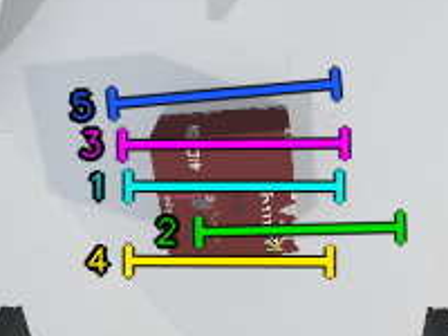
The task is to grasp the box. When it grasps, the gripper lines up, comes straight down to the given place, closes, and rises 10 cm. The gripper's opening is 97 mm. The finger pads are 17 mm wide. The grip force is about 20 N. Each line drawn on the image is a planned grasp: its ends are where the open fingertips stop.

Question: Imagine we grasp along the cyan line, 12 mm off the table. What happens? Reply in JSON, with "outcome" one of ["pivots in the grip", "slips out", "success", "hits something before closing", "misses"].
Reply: {"outcome": "success"}
